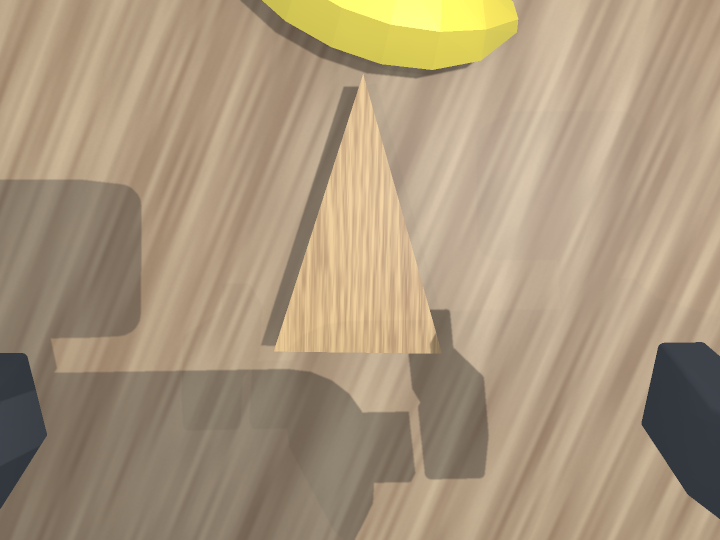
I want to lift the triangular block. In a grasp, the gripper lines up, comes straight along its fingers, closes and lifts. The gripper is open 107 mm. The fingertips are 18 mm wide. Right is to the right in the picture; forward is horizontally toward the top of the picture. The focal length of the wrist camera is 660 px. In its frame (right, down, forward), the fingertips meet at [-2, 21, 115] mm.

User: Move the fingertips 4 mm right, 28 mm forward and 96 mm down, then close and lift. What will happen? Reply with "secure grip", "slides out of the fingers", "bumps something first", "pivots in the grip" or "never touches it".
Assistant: secure grip

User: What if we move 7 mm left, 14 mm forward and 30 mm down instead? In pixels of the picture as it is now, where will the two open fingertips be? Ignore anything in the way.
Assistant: [65, 293] and [557, 286]

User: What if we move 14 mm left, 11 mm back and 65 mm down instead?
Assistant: [98, 371] and [489, 365]

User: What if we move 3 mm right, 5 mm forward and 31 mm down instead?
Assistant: [115, 333] and [597, 326]

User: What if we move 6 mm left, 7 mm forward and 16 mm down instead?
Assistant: [44, 339] and [584, 331]

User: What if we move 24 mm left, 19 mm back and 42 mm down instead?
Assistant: [20, 427] and [468, 419]
